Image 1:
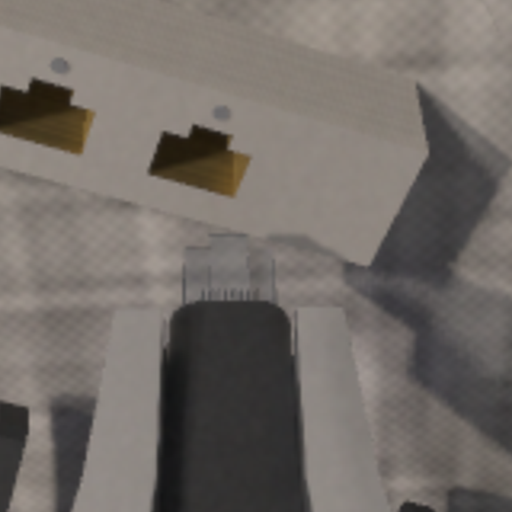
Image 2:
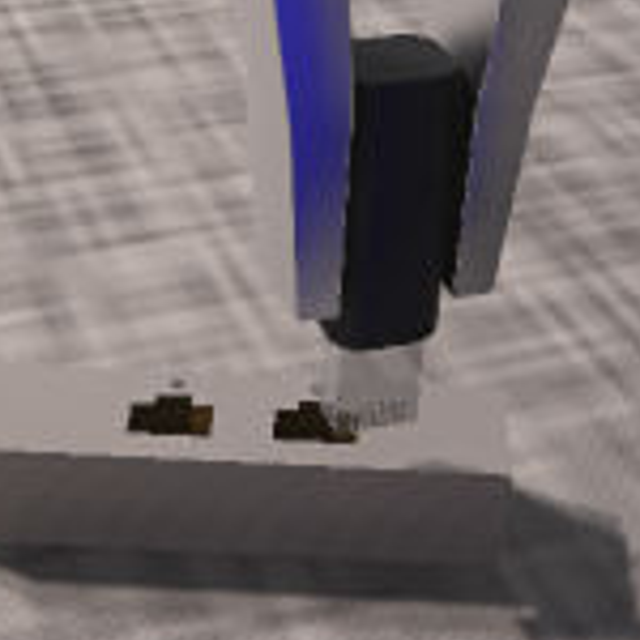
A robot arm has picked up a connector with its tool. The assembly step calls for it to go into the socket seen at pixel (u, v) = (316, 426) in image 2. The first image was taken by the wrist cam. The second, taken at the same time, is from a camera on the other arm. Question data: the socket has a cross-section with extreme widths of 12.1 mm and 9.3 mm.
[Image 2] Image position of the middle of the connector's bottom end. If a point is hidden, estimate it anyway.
[368, 415]
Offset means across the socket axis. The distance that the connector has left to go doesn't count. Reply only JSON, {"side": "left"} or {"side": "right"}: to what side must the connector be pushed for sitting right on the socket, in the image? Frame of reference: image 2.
{"side": "left"}
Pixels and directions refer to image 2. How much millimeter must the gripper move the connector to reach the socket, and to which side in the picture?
7.1 mm to the left
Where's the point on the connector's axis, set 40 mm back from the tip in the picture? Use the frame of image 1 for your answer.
[231, 486]
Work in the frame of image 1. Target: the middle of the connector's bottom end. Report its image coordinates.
[228, 267]
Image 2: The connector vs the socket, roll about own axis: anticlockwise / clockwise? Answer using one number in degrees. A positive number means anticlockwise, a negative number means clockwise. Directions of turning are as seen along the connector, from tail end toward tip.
+19.4
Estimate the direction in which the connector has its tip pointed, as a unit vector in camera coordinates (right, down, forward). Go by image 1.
[-0.02, -0.67, 0.74]
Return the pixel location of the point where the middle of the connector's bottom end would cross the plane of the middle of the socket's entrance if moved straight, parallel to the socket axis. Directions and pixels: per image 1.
[228, 225]
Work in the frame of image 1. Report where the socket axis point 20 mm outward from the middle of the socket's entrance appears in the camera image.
[197, 262]
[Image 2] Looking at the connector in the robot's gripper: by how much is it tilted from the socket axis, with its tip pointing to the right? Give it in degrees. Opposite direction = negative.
+1.0
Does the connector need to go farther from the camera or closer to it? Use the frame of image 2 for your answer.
Farther from the camera, by 7.8 mm.
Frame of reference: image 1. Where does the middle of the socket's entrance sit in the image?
[199, 165]
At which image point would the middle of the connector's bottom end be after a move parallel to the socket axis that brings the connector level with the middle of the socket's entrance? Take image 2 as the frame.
[363, 465]
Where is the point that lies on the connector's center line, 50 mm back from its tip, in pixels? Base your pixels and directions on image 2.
[390, 65]
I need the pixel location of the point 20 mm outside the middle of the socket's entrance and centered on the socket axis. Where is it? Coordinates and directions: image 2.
[322, 311]
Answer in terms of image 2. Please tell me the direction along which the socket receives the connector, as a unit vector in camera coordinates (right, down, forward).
[-0.03, 0.77, 0.63]
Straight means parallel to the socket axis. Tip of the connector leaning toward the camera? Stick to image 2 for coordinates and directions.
Yes
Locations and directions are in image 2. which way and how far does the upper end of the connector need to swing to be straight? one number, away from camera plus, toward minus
-2.5°
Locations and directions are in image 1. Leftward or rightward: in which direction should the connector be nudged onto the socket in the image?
Leftward
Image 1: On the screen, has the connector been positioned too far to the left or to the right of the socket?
It has been positioned too far to the right.
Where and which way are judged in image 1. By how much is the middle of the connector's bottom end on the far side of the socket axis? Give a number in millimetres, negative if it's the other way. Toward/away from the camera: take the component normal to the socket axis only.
+9.8
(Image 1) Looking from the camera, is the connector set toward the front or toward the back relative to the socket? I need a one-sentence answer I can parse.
It is set toward the back.
